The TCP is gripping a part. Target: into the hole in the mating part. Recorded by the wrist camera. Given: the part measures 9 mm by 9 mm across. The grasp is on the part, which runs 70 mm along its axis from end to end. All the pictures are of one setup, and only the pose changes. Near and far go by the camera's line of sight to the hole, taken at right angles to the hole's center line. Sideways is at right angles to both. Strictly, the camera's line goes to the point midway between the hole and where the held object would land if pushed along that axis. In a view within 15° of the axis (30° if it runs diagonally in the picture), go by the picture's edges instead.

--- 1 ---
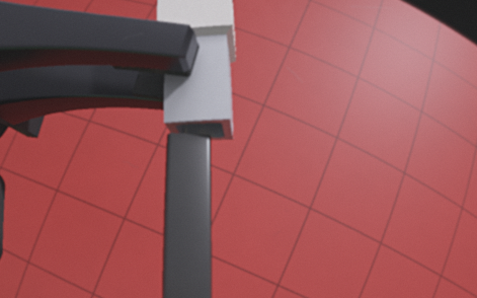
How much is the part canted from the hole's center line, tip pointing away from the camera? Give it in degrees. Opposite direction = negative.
+10.7
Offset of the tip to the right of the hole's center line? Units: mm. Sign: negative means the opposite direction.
-2.9
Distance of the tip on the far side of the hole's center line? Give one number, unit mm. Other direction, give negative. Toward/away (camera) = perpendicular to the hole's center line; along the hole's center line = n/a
-0.1
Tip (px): [187, 144]

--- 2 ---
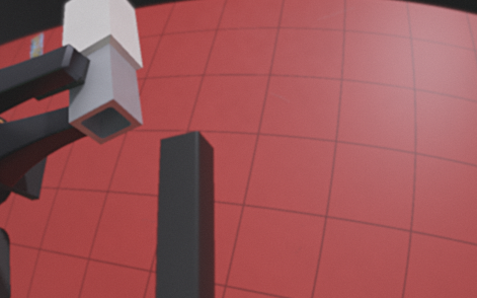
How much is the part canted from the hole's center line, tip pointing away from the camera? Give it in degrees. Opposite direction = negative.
-5.4
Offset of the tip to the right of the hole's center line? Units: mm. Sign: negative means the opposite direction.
+17.7
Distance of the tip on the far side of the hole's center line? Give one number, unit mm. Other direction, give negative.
-7.7
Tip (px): [187, 144]

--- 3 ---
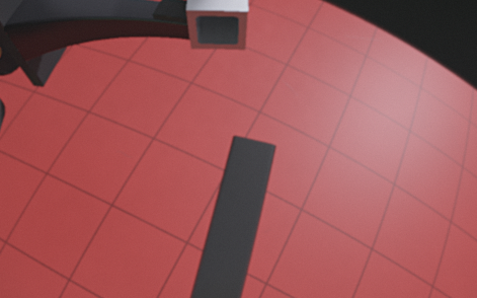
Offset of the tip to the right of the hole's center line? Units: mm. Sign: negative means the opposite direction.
+8.2
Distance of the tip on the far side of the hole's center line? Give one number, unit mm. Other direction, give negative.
+7.0
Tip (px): [253, 149]

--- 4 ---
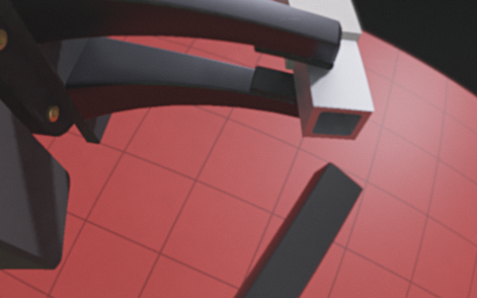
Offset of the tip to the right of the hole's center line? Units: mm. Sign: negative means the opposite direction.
-1.5
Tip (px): [337, 180]

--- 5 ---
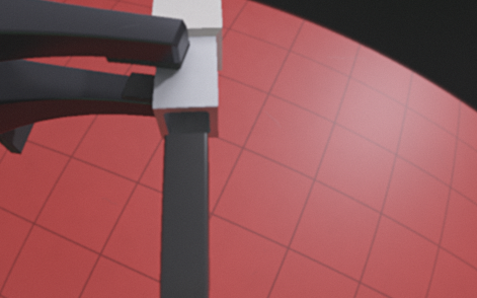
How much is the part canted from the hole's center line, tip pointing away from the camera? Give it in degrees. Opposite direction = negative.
0.0
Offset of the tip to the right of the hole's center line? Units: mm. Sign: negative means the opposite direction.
0.0
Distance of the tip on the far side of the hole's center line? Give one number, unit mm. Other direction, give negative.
0.0
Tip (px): [187, 144]

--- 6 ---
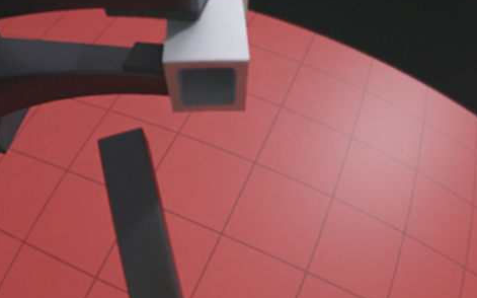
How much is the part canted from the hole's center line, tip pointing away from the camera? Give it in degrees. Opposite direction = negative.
-11.3
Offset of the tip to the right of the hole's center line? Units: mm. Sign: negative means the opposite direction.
-14.4
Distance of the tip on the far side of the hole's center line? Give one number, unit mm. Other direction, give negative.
+14.9
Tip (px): [123, 141]
